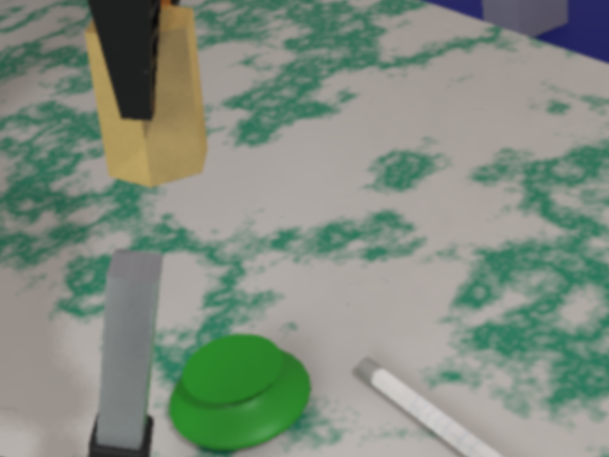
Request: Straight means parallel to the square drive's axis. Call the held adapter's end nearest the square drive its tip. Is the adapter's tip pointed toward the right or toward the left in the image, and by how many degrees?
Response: Toward the right, 11.6°
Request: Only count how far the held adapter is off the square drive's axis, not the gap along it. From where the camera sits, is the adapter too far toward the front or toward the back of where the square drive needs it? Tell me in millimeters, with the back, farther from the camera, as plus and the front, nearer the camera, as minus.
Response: +2 mm
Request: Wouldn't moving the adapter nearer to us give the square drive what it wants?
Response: Yes
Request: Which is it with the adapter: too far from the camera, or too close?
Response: Too far from the camera, 2 mm.
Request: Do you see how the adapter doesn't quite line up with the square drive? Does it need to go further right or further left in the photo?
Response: It needs to go further left.
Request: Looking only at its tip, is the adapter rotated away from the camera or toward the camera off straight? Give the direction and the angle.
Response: Toward the camera, 3.6°
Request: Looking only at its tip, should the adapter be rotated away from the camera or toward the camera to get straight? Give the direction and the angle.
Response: Away from the camera, 3.6°
